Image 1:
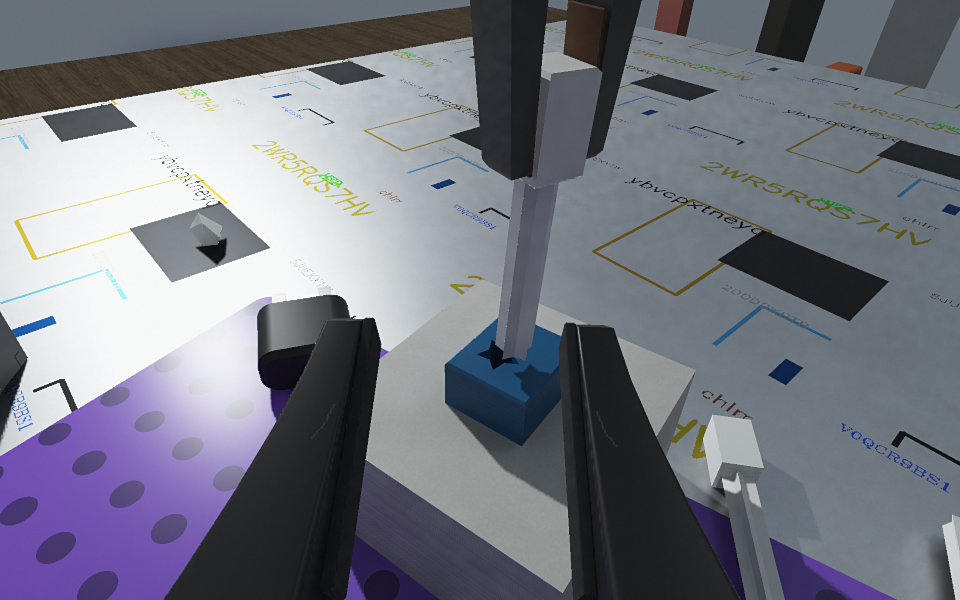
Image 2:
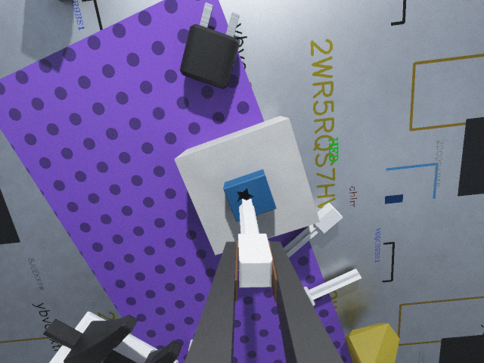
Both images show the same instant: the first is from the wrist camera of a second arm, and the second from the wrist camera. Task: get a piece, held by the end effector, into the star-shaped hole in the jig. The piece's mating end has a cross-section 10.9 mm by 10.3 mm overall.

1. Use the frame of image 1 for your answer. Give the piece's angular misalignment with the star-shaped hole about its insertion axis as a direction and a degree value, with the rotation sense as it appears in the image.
clockwise 19 deg

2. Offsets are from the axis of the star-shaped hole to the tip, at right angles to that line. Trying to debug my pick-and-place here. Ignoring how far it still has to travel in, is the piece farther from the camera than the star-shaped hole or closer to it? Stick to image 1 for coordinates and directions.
Closer

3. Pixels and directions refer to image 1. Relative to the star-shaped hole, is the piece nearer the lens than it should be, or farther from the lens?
Nearer

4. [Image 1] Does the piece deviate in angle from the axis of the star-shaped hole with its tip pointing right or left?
left
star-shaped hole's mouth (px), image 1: (499, 354)
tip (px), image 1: (513, 350)
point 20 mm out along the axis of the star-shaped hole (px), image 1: (502, 302)
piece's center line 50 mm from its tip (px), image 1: (535, 197)
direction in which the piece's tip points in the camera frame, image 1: [-0.07, 0.80, 0.60]
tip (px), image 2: (246, 204)
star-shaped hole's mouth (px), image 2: (244, 196)
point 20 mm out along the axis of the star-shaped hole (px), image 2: (244, 206)
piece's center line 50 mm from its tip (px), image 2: (251, 238)
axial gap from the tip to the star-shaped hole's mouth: 4 mm
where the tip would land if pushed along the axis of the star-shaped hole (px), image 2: (246, 202)
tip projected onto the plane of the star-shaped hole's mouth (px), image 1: (512, 361)
